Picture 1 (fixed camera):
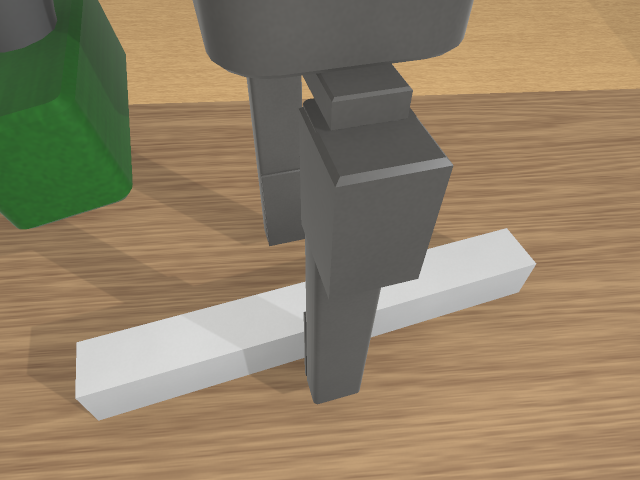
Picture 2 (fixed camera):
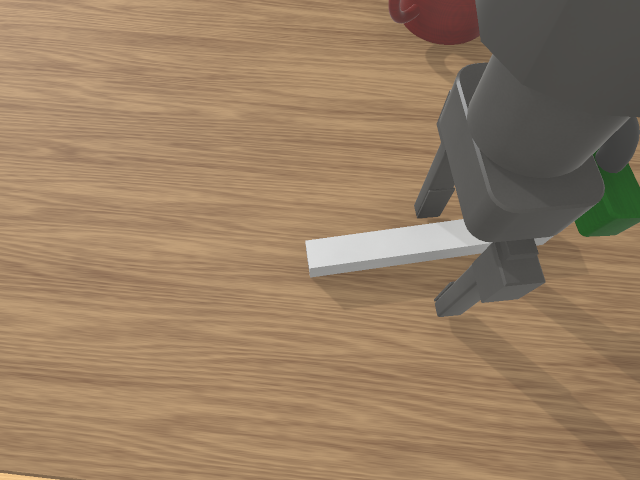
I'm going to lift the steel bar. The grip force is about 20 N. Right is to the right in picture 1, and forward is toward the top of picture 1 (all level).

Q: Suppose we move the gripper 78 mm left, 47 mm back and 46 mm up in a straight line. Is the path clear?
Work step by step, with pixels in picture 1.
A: Path of the gripper's tip: [305, 298] to [7, 347]
Height above the table: 9 mm to 55 mm
Nothing is in the way.
Answer: Yes
